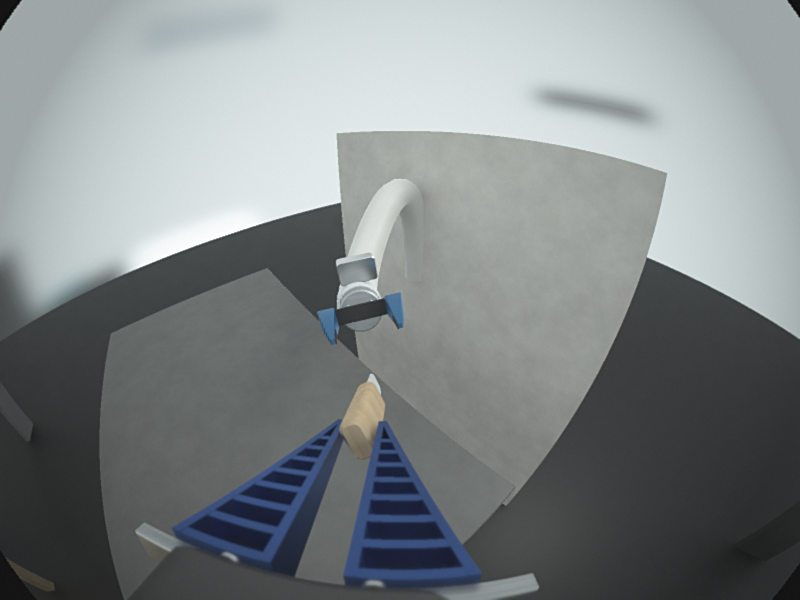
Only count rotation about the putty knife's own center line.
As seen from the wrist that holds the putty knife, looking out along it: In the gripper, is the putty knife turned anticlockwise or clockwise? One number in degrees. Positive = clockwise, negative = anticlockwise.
-25.1

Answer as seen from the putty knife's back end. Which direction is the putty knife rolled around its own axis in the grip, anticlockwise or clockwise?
anticlockwise

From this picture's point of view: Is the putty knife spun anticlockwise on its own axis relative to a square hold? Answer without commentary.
yes
